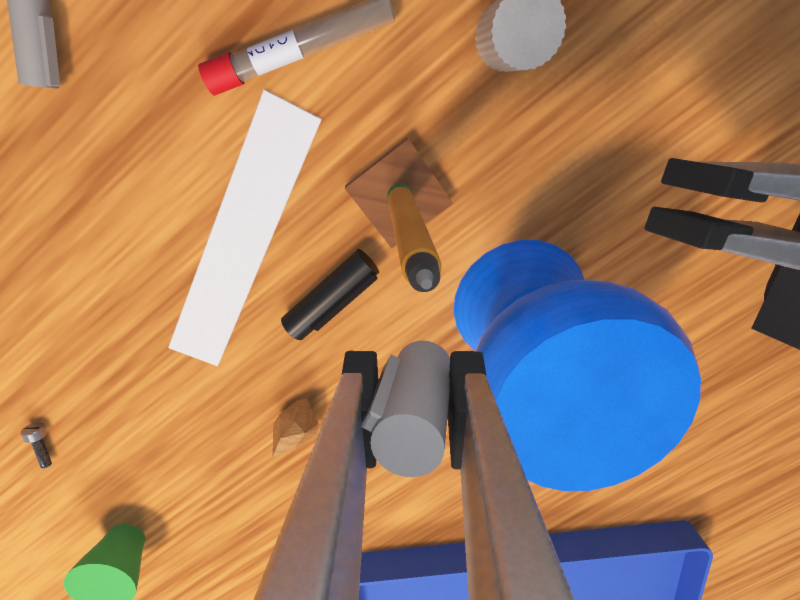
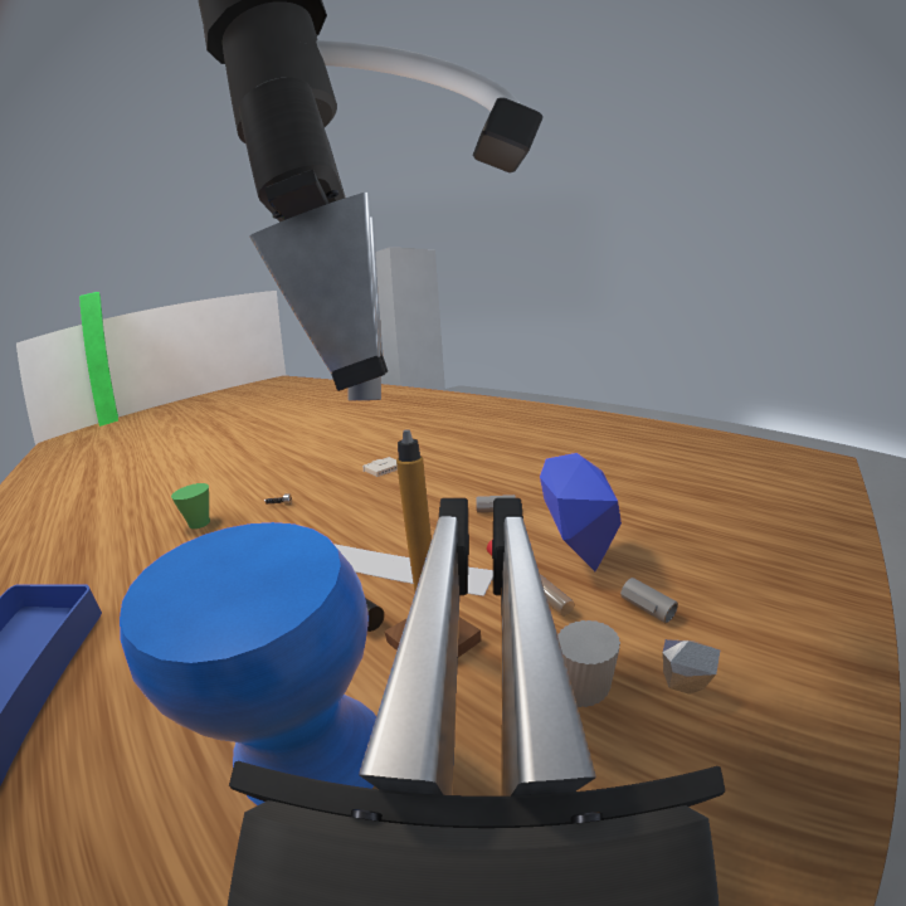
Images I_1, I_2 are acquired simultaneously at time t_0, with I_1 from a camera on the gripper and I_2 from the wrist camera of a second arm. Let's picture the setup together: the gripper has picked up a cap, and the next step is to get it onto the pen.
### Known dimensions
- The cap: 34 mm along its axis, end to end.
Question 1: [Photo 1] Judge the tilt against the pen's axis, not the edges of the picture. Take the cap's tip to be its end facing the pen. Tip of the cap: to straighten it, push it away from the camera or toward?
Toward
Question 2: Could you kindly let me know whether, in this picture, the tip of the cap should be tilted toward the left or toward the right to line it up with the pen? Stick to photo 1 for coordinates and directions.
The tip should be tilted toward the left.
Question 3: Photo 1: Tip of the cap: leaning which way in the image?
Right
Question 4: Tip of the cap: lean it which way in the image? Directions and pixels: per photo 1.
Left
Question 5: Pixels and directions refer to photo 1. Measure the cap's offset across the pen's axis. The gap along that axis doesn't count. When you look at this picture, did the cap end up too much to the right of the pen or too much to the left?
left
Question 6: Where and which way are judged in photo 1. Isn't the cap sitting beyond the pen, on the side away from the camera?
Yes
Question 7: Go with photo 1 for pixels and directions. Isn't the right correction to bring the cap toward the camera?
Yes
